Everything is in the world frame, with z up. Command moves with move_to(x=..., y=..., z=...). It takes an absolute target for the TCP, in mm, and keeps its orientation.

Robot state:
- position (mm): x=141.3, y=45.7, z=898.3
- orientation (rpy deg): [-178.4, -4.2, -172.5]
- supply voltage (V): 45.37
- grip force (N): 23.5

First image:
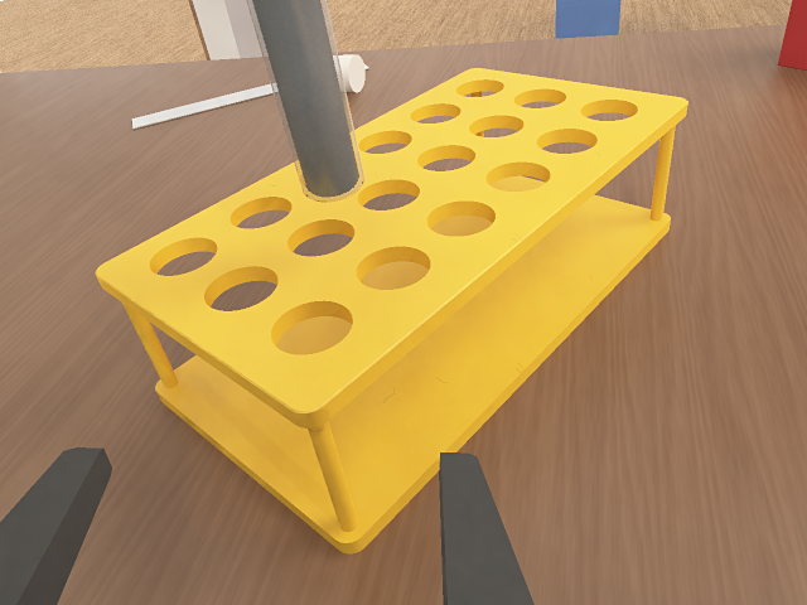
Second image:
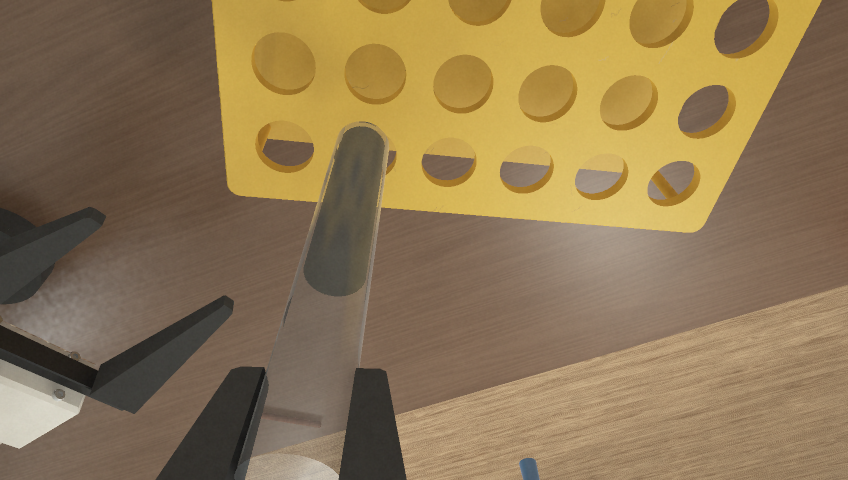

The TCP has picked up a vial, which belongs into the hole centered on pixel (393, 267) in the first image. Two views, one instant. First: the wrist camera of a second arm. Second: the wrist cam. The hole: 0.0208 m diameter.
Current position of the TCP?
x=141.3, y=45.7, z=898.3
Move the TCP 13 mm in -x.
move_to(x=128.3, y=45.7, z=898.3)
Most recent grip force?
23.5 N
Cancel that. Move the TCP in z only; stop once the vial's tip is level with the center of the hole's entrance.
move_to(x=141.3, y=45.7, z=876.1)
